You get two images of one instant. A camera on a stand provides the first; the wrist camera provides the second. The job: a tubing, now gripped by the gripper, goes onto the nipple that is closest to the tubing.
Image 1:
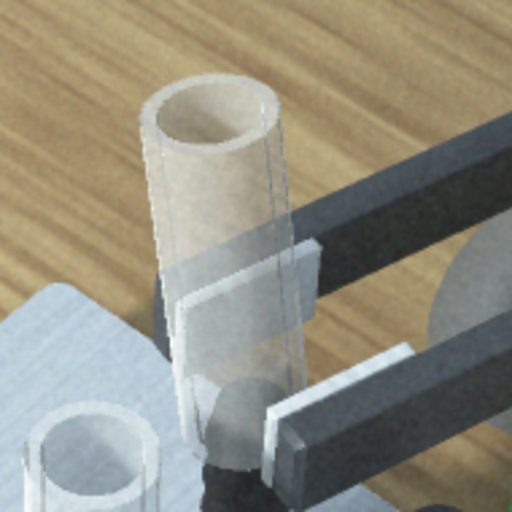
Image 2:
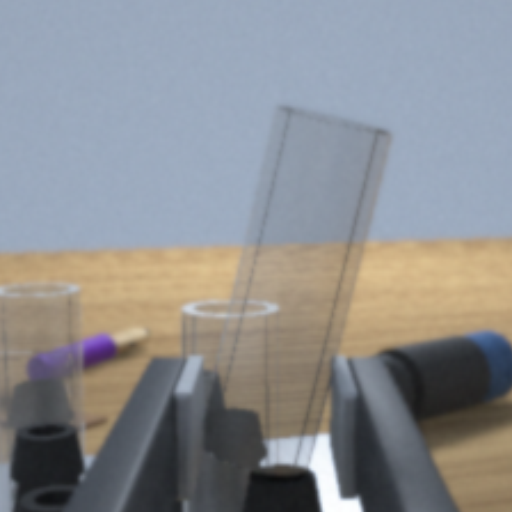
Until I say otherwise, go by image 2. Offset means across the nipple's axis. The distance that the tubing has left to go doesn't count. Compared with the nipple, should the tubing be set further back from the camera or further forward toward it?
Further forward
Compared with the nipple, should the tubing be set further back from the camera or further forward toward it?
Further forward
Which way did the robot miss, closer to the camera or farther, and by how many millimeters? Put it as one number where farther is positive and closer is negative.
+3.6 mm
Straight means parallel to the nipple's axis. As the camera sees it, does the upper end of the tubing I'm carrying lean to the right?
Yes
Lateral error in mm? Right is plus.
-3.9 mm
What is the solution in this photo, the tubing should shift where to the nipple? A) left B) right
B
